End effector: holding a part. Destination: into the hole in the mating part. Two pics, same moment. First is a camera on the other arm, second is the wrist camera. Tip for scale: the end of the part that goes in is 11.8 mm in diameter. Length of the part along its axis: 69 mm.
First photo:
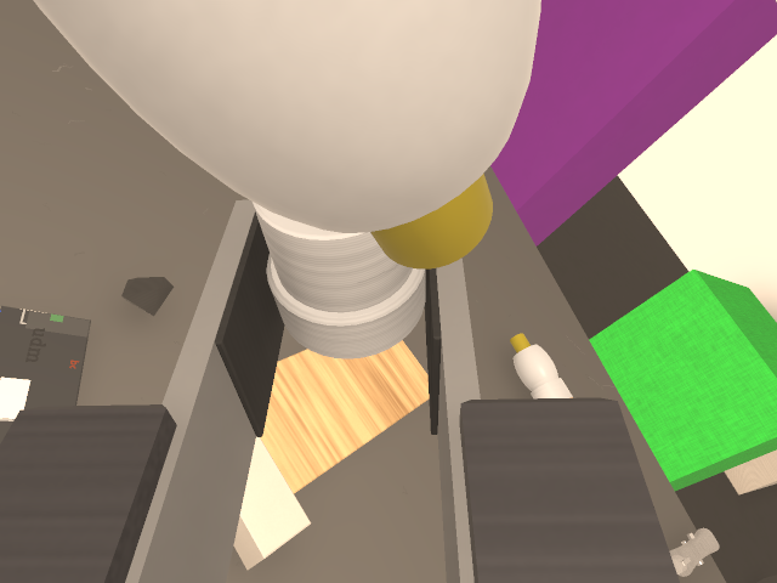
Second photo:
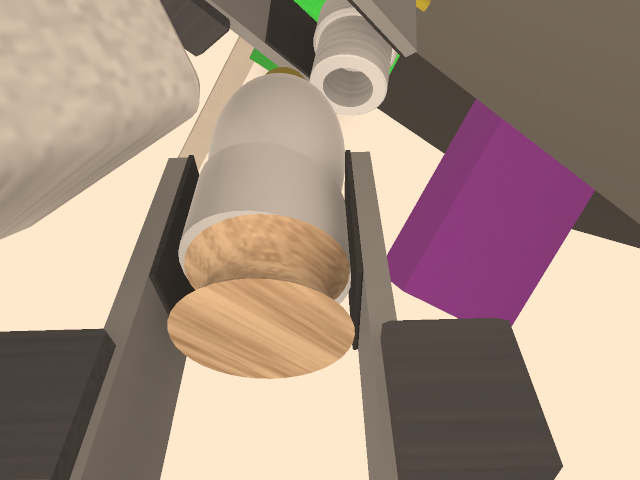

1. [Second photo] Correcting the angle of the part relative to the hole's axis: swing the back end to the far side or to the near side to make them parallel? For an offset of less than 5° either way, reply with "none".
Far side
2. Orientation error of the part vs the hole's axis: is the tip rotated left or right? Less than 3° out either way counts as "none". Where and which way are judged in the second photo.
Left
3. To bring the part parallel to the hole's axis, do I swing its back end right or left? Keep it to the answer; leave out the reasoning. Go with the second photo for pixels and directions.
Left
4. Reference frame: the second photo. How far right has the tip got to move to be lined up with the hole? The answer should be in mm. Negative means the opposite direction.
15.0
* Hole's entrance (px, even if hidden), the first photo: (332,176)
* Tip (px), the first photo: (434,220)
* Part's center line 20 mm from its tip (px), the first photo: (349,49)
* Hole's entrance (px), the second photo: (347,88)
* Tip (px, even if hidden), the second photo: (284,89)
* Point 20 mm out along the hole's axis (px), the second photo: (336,152)
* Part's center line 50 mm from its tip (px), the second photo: (271,236)
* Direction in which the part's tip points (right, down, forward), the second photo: [-0.01, -0.72, 0.69]
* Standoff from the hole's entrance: 2.8 mm
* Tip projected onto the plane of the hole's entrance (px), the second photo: (286,81)
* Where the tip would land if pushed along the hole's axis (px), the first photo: (433,239)
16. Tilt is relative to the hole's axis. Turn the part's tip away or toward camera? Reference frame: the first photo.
toward
